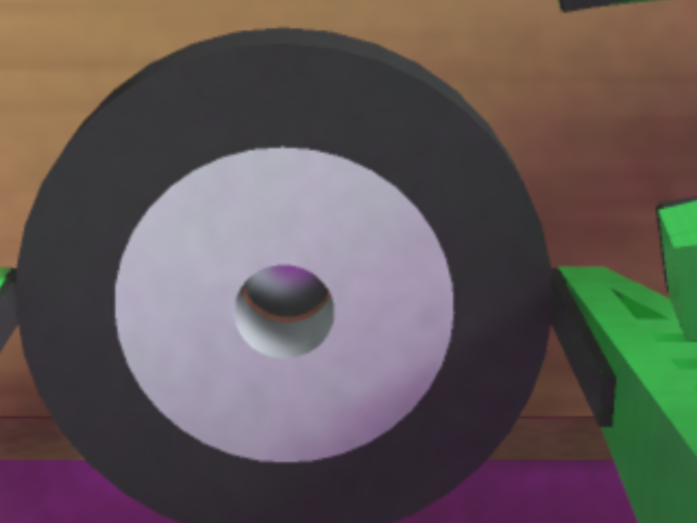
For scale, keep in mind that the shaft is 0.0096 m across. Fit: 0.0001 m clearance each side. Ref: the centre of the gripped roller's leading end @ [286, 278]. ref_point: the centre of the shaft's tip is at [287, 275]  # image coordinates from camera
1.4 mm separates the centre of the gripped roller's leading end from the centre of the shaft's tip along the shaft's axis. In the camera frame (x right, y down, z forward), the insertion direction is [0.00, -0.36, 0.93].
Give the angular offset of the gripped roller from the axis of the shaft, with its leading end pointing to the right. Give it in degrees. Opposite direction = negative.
0
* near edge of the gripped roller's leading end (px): [305, 27]
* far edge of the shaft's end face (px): [284, 316]
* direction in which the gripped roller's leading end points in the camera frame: [0.00, -0.36, 0.93]
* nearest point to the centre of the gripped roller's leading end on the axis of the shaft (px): [286, 279]
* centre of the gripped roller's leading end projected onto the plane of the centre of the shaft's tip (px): [287, 274]
